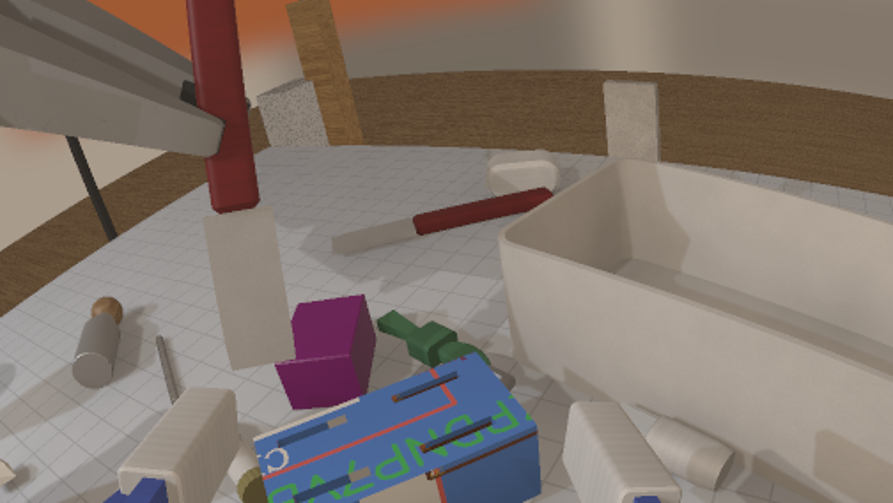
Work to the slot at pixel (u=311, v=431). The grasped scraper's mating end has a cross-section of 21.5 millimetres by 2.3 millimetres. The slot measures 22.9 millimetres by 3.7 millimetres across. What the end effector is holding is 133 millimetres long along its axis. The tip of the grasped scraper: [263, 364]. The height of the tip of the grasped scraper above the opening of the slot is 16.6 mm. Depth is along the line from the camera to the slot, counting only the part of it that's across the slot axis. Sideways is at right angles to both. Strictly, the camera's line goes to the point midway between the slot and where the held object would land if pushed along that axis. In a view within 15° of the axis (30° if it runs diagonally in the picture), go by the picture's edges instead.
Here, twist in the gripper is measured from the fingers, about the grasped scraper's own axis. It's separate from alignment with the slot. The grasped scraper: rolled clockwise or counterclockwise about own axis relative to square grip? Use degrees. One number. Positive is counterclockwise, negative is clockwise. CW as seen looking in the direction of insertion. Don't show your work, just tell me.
+30

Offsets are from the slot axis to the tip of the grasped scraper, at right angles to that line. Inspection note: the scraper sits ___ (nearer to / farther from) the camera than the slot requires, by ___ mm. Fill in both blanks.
Farther from, 19.7 mm

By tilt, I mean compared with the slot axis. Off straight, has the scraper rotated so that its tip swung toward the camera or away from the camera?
Toward the camera

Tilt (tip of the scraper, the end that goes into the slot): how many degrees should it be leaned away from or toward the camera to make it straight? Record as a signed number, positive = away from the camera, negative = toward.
18°

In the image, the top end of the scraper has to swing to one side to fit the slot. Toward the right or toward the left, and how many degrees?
Toward the left, 11°

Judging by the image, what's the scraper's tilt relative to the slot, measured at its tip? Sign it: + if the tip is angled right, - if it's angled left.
-11°
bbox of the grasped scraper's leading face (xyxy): [232, 357, 295, 371]
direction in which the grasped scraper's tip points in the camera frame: [0.13, 0.96, 0.26]
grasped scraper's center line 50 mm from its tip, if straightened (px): [208, 224]
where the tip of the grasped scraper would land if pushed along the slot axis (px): [280, 403]
